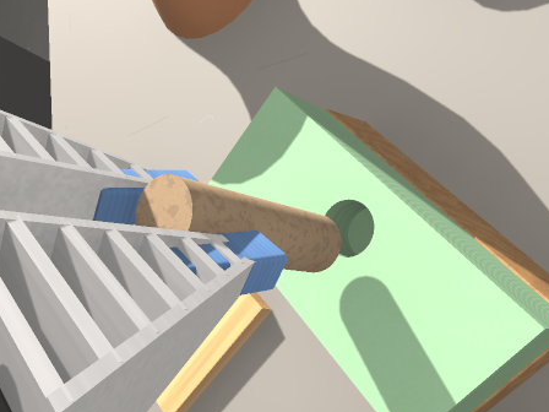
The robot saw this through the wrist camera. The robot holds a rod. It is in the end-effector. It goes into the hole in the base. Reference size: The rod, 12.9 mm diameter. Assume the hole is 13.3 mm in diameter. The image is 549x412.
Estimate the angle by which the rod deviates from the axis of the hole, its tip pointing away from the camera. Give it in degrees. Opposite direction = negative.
+1

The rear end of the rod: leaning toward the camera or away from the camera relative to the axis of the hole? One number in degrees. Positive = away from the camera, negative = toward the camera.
-1

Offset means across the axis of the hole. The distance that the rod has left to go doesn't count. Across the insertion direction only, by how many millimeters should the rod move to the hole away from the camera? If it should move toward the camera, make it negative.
-2.6 mm

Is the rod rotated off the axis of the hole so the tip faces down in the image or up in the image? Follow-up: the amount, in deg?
down, 1°

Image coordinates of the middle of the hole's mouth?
[346, 228]

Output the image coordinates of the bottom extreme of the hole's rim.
[341, 257]

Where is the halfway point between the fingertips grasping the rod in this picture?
[226, 225]

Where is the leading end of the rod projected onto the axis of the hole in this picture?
[328, 224]

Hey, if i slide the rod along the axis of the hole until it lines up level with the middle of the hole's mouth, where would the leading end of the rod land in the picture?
[332, 246]
